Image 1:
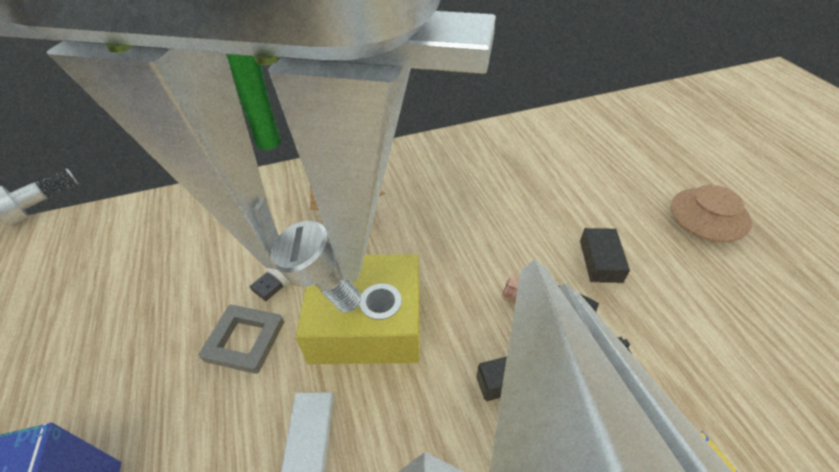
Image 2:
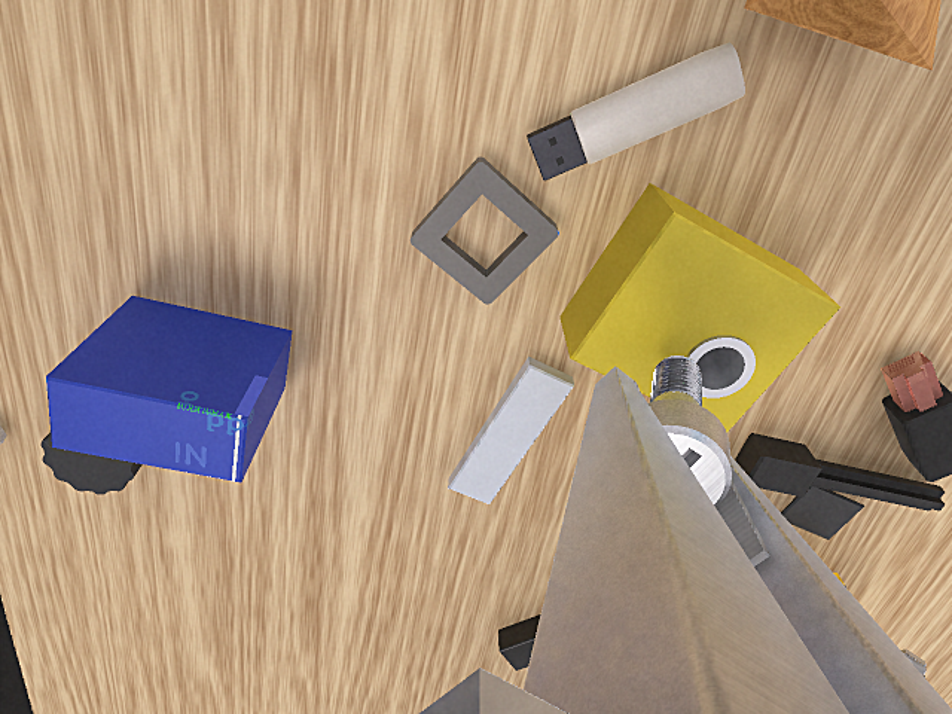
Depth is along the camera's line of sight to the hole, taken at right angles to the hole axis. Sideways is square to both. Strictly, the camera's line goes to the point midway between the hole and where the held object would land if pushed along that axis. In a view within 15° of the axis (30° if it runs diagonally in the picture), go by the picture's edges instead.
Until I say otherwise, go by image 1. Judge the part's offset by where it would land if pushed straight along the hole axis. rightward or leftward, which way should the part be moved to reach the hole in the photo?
rightward
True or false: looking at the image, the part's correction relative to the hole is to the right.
True
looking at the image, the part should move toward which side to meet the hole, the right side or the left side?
the right side
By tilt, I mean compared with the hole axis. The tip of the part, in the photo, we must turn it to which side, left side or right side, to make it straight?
left
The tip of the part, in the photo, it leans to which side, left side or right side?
right
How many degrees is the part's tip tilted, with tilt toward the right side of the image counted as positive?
17°
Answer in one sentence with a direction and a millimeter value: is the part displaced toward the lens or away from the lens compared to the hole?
It is displaced 1.2 mm toward the lens.
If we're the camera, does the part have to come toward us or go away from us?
away from us
